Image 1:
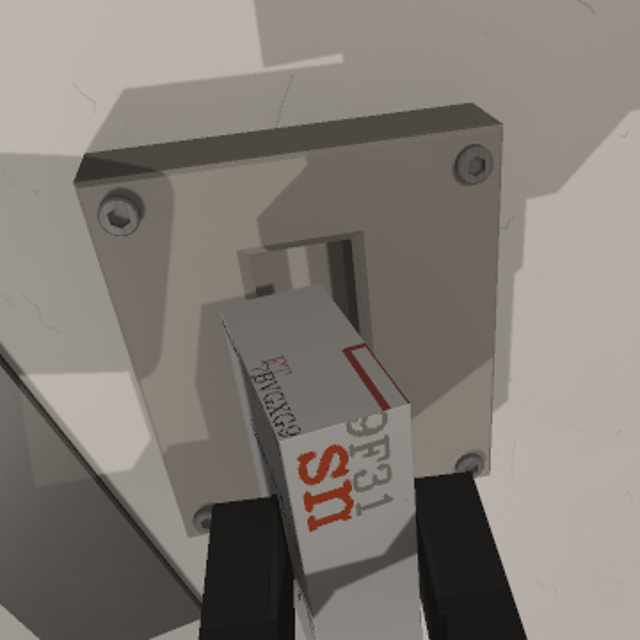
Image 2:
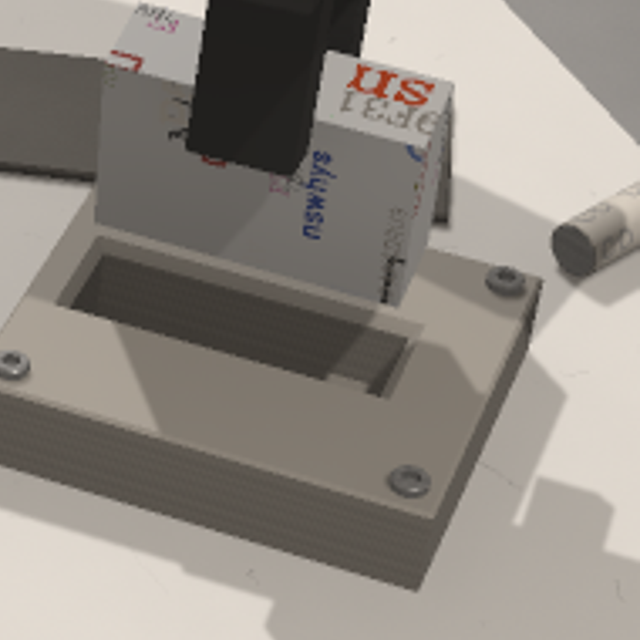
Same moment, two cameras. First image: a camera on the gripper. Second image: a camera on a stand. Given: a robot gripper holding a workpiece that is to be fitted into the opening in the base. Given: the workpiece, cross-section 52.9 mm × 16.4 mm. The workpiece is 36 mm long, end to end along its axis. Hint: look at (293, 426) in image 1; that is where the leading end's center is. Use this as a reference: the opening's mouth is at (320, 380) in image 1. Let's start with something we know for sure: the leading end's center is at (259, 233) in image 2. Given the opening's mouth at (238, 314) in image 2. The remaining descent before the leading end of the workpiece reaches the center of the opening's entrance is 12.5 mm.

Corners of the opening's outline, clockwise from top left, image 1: (250, 259), (353, 243), (374, 475), (293, 491)
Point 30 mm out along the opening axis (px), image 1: (349, 483)
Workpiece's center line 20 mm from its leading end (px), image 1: (327, 497)
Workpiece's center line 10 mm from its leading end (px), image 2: (264, 191)
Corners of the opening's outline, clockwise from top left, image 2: (104, 244), (411, 328), (380, 389), (68, 301)
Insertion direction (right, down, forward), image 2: [0.01, 0.76, 0.65]
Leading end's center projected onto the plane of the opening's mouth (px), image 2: (250, 292)
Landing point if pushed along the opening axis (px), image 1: (285, 387)
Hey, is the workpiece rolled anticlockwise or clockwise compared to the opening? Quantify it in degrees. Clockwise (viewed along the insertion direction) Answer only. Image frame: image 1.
0 degrees
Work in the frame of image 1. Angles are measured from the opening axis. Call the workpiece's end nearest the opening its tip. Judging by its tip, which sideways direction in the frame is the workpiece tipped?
Left
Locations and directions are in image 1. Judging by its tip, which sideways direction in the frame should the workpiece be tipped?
Right
